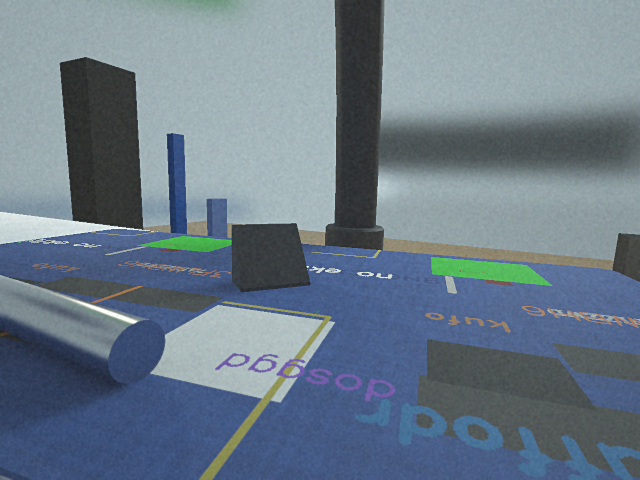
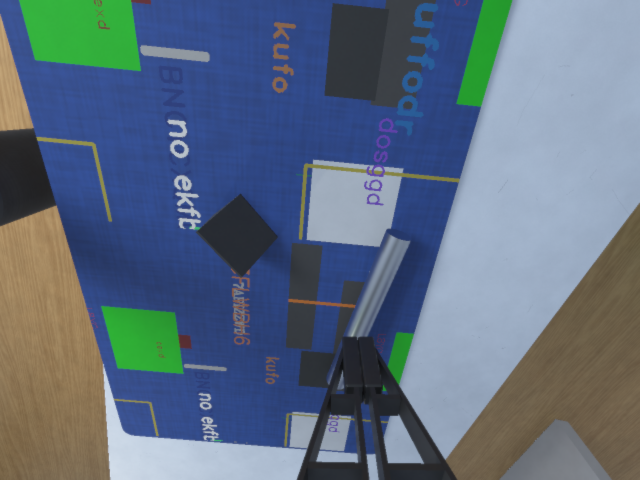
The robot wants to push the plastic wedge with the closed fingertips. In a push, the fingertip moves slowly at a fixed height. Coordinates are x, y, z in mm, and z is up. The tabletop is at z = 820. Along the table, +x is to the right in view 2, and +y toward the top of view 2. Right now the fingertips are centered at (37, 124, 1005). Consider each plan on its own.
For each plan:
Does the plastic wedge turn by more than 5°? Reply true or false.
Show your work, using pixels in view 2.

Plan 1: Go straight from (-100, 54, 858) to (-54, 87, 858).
Center of mass: (238, 234)
Path: (197, 285) to (240, 255)
Looking along the push, its line passes 13 mm right of the center of mass.
Pushing on the right turns it counterclockwise.
Answer: true

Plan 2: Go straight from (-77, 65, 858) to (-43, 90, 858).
Center of mass: (238, 234)
Path: (219, 275) to (252, 252)
Looking along the push, its line passes 17 mm right of the center of mass.
Pushing on the right turns it counterclockwise.
Answer: true

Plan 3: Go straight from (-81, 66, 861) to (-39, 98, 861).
Center of mass: (238, 234)
Path: (213, 276) to (255, 246)
Looking along the push, its line passes 14 mm right of the center of mass.
Pushing on the right turns it counterclockwise.
Answer: true

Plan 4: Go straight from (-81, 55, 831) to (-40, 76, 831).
Center of mass: (238, 234)
Path: (225, 270) to (263, 253)
Looking along the push, its line passes 30 mm right of the center of mass.
Pushing on the right turns it counterclockwise.
Answer: true

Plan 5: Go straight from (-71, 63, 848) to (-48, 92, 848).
Center of mass: (238, 234)
Path: (228, 272) to (249, 245)
Looking along the push, its line passes 14 mm right of the center of mass.
Pushing on the right turns it counterclockwise.
Answer: true
